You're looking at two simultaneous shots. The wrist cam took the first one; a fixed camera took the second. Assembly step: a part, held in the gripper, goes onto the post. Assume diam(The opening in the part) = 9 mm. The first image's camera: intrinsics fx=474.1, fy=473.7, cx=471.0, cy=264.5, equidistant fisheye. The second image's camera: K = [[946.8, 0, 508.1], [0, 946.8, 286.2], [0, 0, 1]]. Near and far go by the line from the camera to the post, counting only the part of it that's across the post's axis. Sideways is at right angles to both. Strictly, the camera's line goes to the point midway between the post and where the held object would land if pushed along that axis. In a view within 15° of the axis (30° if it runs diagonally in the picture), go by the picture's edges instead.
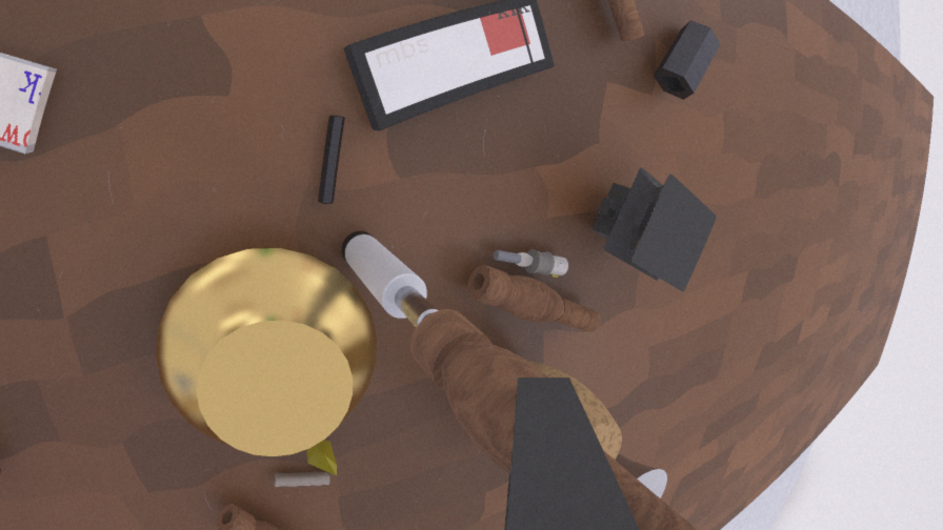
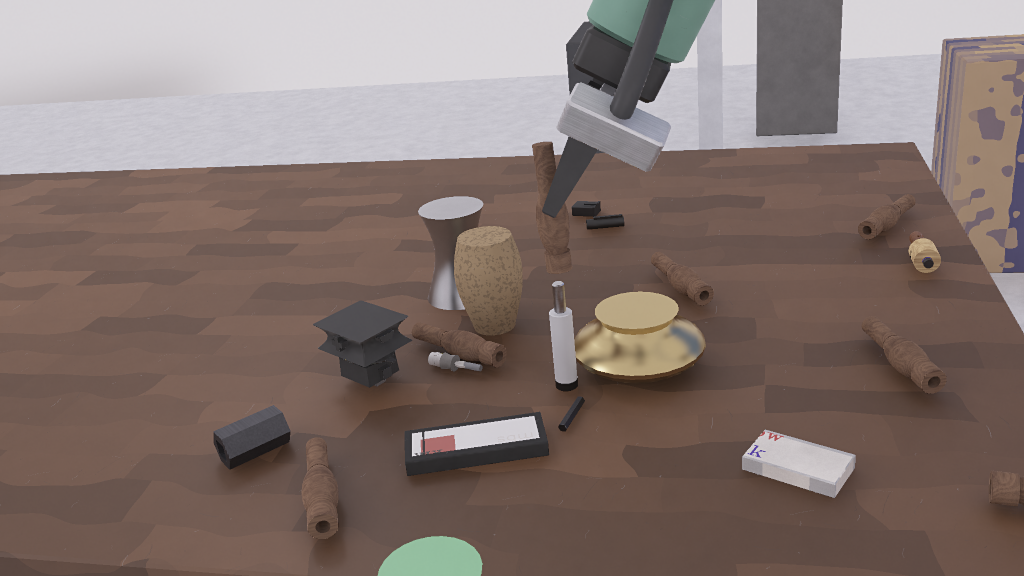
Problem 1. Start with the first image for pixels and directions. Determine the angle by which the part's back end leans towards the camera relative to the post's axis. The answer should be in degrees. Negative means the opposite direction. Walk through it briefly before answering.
Leading end at (439, 337)
30 mm back along its center line: (498, 397)
If it were straight, that would be at (491, 391)
The difference has a component of 9.7 px further from the camera
At about 2.91 px/mm, that's 9.7 / 2.91 = 3.3 mm
Its back end leans asin(3.3 / 30) = 6° that way, so its leading end points nearer to the camera
Answer: -6
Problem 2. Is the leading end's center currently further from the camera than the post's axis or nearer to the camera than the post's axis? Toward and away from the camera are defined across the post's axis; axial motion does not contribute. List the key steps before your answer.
The first image: leading end at (439, 337), post at (431, 323)
The second image: leading end at (559, 269), post at (557, 283)
Let g be the gap along the axis, d the offset away from the first image's camera, and s the offset to the right in the first image
s ≈ -1.3 mm
In the first image it looks 4.5 mm out along the axis: 0.56 g + 0.83 d + 0.01 s = 4.5
In the second image it looks 9.3 mm out along the axis: 0.91 g + 0.38 d - 0.17 s = 9.3
Solving: g = 10.7 mm, d = -1.8 mm
Answer: nearer
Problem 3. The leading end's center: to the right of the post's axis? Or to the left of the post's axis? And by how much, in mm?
1.3 mm left
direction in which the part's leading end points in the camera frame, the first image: [-0.52, -0.37, 0.77]
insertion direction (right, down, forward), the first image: [-0.47, -0.30, 0.83]
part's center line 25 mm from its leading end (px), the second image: (554, 236)
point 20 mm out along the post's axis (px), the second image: (555, 257)
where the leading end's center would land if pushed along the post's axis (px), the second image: (560, 283)
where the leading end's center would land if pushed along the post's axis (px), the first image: (424, 322)
